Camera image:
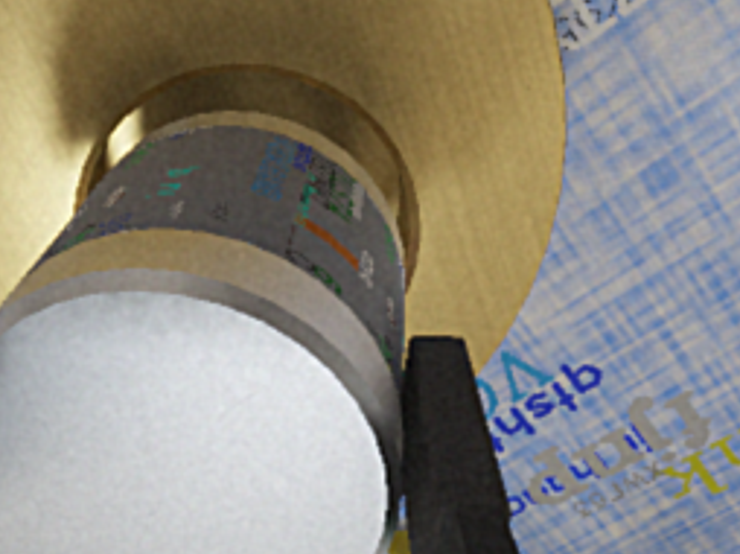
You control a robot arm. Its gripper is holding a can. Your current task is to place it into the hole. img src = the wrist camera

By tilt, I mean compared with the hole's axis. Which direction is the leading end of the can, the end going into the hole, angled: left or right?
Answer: right

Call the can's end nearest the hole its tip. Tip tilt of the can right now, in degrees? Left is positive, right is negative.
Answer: -6°
